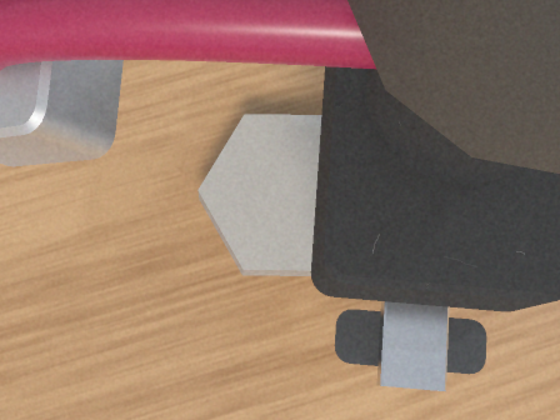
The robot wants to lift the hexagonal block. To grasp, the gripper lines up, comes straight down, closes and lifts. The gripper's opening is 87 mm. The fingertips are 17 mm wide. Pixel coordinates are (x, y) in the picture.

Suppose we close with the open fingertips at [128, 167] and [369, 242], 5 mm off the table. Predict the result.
It's held firmly, and lifts cleanly.
